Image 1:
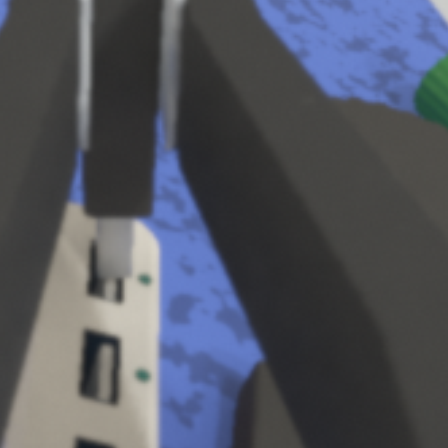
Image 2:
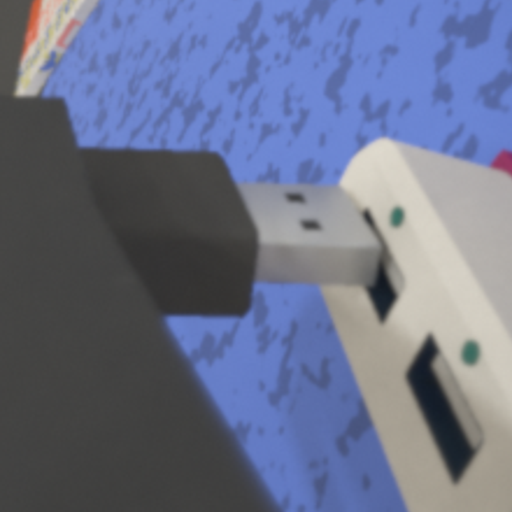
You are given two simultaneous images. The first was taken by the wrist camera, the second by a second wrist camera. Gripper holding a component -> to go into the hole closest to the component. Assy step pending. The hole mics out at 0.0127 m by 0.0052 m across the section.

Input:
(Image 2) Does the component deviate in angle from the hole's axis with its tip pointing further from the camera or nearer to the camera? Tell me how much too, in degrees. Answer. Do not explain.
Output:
Nearer, 5.4°
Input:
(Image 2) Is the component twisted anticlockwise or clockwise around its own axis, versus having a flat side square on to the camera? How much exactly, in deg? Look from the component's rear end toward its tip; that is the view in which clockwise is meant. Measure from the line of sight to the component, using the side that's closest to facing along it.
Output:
Clockwise, 29.1°
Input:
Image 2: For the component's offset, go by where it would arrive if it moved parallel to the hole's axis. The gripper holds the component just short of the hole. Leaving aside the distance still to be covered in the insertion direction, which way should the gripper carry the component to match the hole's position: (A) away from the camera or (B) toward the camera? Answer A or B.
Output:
B
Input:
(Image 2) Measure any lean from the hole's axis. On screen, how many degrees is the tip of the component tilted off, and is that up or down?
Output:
13.6°, up
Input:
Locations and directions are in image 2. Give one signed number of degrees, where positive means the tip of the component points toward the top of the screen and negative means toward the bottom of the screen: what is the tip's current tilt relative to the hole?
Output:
13.6
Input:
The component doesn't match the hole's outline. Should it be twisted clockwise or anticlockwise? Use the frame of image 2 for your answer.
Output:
clockwise
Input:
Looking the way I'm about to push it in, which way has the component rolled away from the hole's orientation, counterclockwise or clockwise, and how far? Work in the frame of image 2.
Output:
Counterclockwise, 4.9°.
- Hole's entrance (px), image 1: (106, 270)
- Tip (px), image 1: (112, 250)
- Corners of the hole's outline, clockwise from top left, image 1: (90, 237), (126, 247), (123, 305), (85, 295)
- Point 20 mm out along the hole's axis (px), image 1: (149, 152)
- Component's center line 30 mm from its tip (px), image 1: (119, 64)
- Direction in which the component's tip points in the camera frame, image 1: [0.00, 0.87, 0.50]
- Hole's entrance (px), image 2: (374, 263)
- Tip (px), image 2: (358, 233)
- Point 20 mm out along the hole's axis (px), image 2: (173, 208)
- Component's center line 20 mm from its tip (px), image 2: (151, 227)
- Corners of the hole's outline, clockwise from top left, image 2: (367, 204), (407, 283), (382, 328), (345, 246)
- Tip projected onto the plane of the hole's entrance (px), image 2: (365, 235)
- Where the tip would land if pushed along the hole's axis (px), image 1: (111, 254)
